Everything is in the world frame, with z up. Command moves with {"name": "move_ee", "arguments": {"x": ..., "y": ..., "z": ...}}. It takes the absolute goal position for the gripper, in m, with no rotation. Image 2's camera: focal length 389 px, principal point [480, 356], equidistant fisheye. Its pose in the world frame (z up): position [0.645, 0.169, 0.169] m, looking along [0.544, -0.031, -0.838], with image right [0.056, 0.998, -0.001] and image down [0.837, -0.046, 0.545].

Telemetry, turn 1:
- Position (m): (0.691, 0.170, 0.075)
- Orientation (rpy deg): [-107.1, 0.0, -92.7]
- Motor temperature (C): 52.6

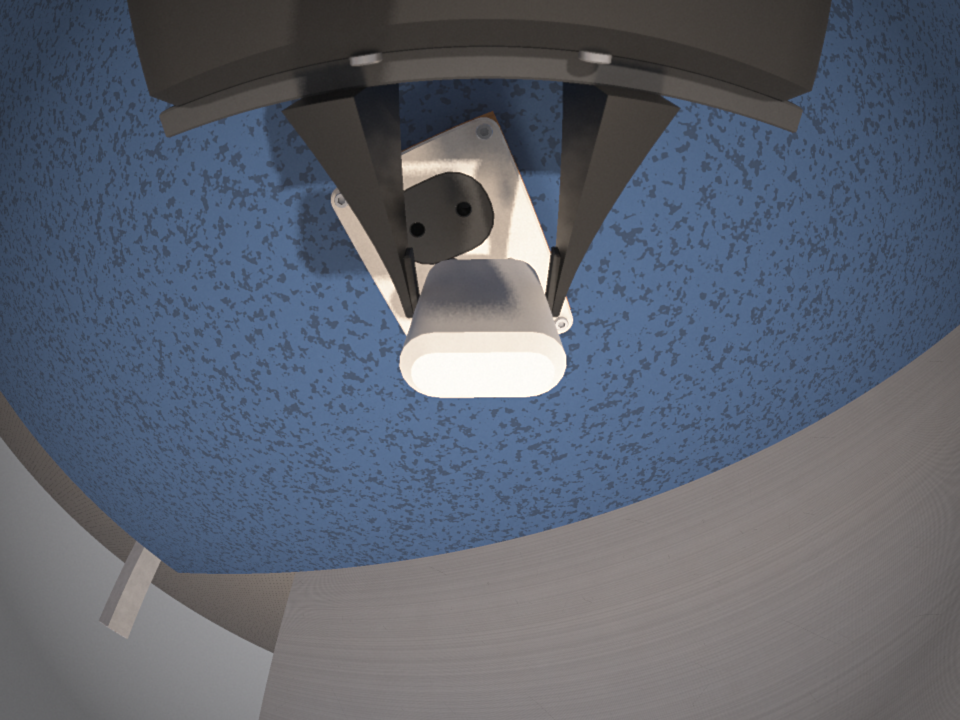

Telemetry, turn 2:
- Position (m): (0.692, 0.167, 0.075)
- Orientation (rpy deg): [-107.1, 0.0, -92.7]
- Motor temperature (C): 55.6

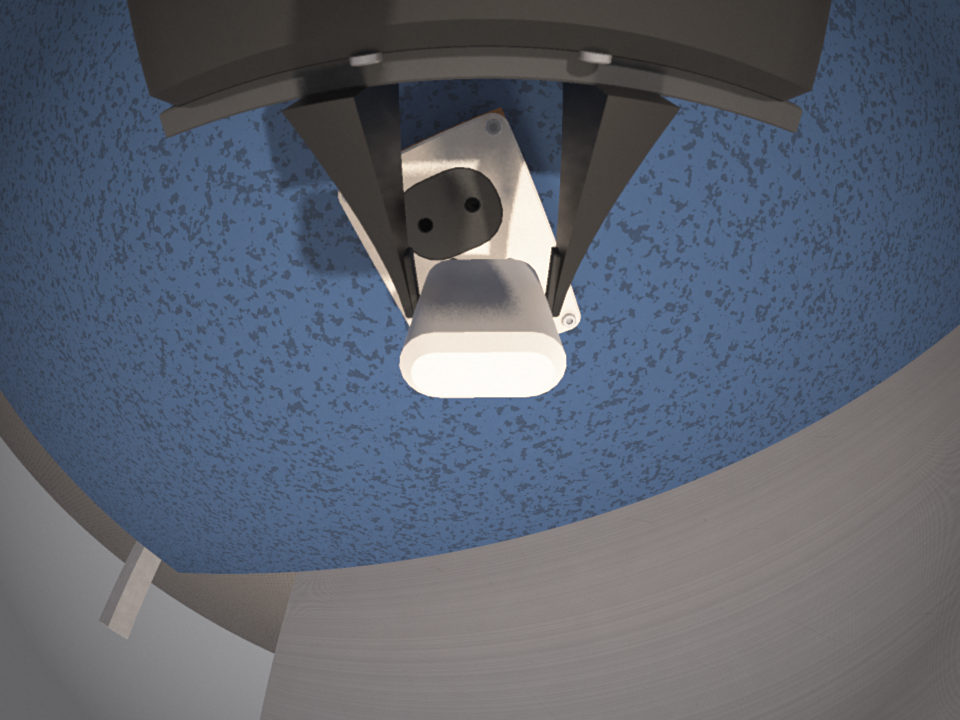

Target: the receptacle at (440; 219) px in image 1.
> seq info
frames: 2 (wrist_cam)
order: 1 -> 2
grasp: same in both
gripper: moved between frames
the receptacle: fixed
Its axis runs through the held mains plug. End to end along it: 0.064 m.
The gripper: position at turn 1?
(0.691, 0.170, 0.075)

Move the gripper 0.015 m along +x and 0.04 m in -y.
{"name": "move_ee", "arguments": {"x": 0.707, "y": 0.127, "z": 0.075}}

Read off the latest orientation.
[-107.1, 0.0, -92.7]
